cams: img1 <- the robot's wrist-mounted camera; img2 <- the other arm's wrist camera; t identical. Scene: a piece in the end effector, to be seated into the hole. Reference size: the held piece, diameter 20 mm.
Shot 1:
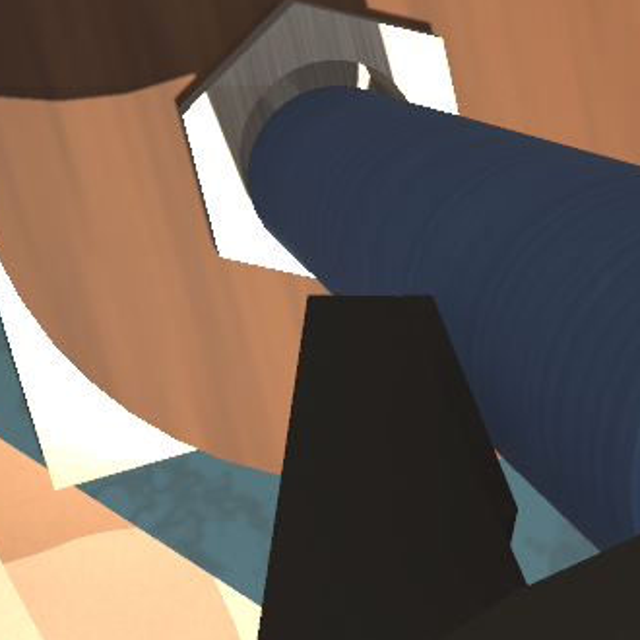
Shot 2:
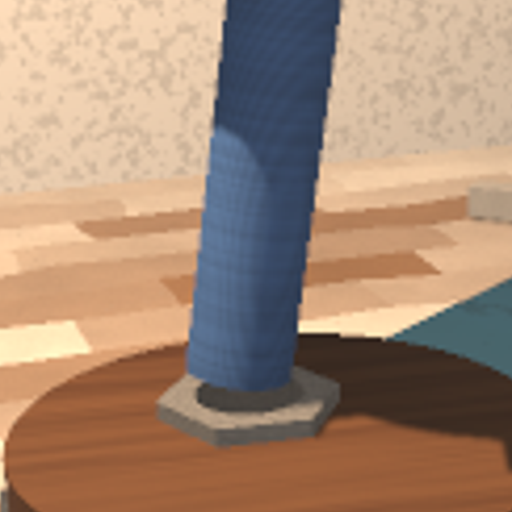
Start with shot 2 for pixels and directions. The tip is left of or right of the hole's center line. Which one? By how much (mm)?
1.9 mm left
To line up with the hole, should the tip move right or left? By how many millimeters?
1.9 mm right
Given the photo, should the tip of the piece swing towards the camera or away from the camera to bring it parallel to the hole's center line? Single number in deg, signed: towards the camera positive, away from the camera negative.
-2.6
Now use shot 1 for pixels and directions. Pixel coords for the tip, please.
(336, 174)
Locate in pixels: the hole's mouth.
(329, 149)
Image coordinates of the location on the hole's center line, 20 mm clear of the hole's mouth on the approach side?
(376, 194)
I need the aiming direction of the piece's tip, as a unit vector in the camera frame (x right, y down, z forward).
[0.03, -0.14, 0.99]
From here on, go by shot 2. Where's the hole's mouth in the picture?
(249, 392)
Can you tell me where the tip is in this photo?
(238, 371)
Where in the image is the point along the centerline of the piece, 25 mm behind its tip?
(254, 245)
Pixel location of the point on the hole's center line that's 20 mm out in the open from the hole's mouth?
(245, 293)
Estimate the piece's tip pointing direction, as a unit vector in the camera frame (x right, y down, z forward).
[-0.14, 0.94, 0.30]
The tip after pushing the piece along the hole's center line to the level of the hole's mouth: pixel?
(239, 392)
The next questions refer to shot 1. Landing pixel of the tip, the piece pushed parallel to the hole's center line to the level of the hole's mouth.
(327, 165)
